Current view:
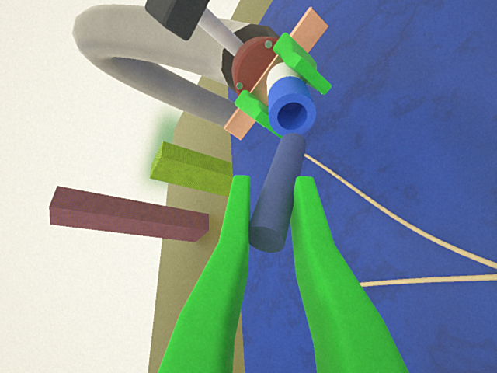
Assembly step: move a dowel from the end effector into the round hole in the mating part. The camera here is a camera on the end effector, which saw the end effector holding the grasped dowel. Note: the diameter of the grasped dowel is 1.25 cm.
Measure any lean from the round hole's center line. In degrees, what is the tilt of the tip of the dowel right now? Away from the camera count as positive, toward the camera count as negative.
+4°

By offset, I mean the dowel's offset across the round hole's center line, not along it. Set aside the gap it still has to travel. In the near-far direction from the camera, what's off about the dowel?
It's too far from the camera.

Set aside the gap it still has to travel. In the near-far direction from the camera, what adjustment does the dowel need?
Move it nearer the camera.
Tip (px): (293, 144)
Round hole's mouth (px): (292, 116)
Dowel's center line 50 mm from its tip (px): (269, 224)
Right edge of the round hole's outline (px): (307, 112)
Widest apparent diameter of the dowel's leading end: 27 px
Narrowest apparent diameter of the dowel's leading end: 23 px
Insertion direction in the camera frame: [0.04, -0.67, 0.74]
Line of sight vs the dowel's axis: 32 degrees
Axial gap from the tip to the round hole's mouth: 12.7 mm
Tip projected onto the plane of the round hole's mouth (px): (290, 131)
